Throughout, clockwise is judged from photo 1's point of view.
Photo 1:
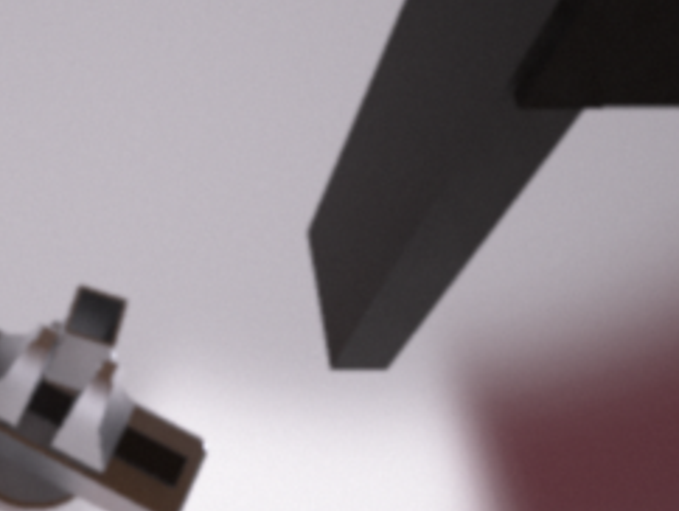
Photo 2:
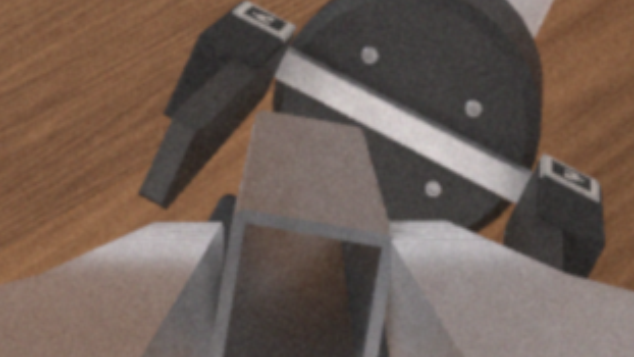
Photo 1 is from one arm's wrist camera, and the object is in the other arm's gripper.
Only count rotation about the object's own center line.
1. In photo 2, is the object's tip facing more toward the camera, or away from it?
away
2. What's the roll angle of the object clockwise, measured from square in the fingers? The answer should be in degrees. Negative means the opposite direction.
-10
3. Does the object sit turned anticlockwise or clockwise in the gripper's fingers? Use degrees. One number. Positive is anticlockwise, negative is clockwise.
10
